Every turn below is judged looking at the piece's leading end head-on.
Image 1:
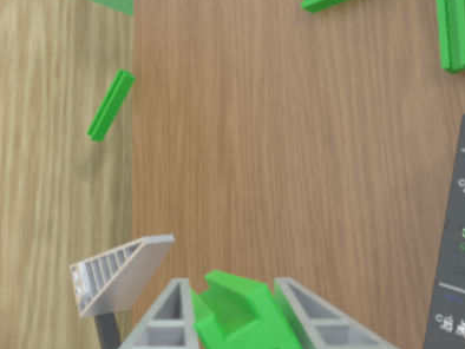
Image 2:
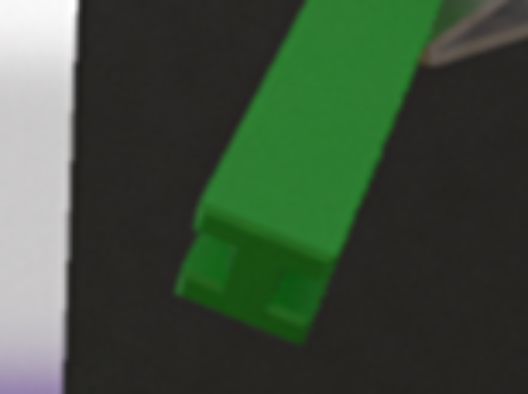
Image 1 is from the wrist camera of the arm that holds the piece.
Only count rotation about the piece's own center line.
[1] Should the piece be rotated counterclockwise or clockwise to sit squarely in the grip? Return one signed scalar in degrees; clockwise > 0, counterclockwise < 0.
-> -28
